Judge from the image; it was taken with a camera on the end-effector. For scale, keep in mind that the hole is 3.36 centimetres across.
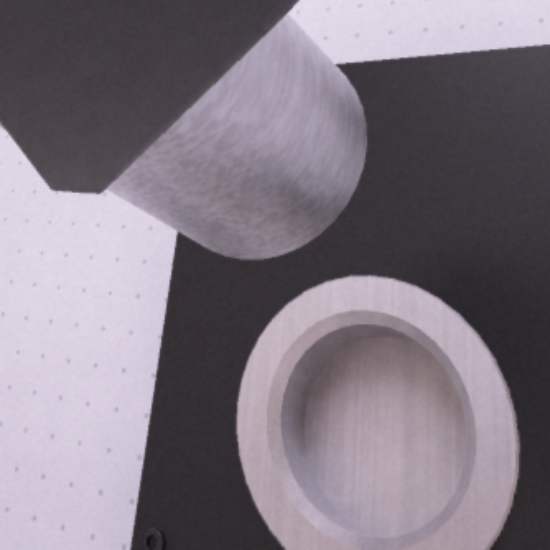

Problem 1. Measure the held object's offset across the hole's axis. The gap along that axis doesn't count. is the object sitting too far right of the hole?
yes
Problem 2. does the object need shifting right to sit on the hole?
no
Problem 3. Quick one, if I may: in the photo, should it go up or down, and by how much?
Down, 27.8 mm
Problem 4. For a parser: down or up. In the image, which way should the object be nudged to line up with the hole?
down
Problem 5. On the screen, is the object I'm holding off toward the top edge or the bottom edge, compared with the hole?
top
